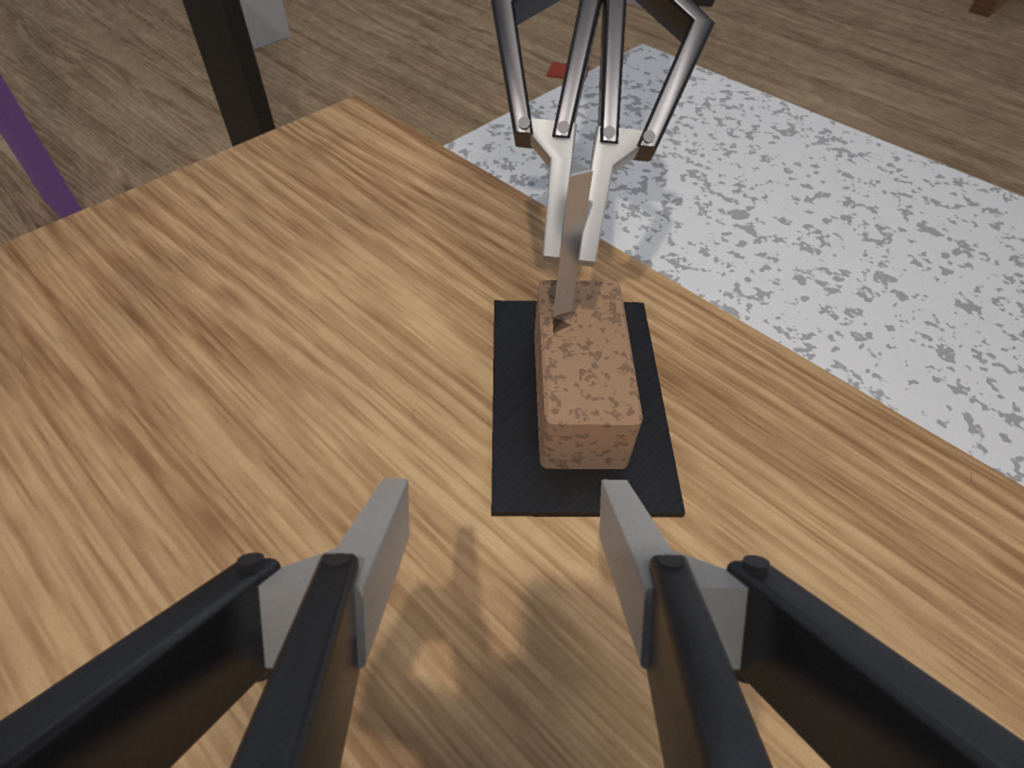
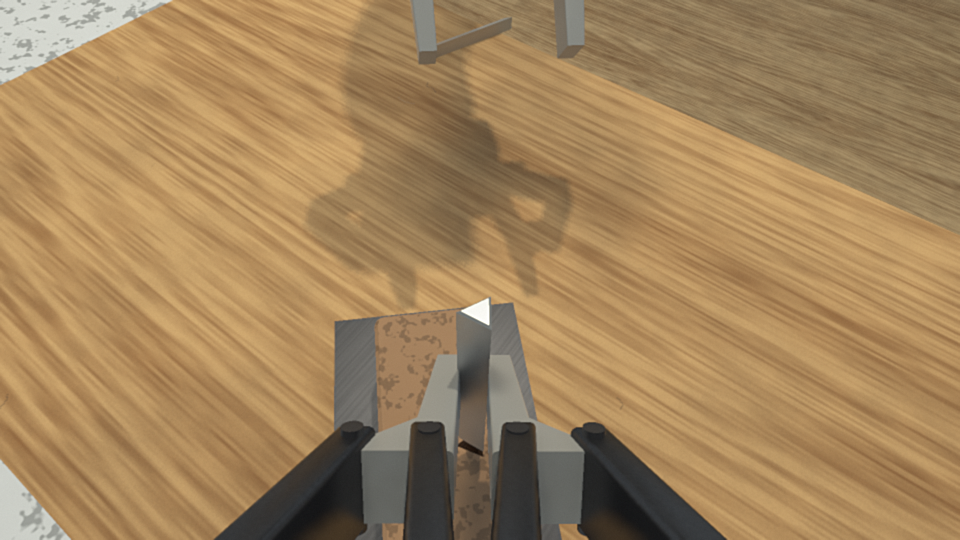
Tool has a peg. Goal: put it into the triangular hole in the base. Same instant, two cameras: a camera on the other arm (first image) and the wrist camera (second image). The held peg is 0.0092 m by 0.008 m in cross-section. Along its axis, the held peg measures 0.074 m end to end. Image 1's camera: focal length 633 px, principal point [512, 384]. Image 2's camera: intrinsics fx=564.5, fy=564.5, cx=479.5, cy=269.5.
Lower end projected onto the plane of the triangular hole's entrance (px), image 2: [474, 446]
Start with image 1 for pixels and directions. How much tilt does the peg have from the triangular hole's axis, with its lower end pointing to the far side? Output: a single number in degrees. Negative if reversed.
3
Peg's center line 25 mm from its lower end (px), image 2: [476, 405]
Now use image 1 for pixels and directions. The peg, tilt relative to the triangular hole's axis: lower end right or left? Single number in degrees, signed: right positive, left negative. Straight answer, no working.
-1
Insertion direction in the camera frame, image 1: [-0.03, 0.62, 0.78]
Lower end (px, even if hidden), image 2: [475, 438]
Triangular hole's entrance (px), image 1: [559, 324]
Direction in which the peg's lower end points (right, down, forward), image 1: [-0.03, 0.58, 0.81]
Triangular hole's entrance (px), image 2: [472, 443]
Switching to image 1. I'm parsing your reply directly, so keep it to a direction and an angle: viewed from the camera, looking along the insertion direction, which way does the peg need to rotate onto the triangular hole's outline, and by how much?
counterclockwise 8°
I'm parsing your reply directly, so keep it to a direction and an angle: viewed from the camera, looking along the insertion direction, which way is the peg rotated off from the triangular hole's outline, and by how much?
clockwise 8°
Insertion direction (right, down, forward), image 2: [-0.03, 0.58, 0.82]
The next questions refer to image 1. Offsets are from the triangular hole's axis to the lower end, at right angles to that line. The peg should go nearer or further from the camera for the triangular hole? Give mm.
Nearer, 1.0 mm.
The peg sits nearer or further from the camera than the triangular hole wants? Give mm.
Further, 1.0 mm.
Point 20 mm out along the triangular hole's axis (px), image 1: [563, 292]
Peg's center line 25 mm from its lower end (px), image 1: [564, 269]
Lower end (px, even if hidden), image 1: [559, 310]
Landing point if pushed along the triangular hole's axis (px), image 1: [557, 323]
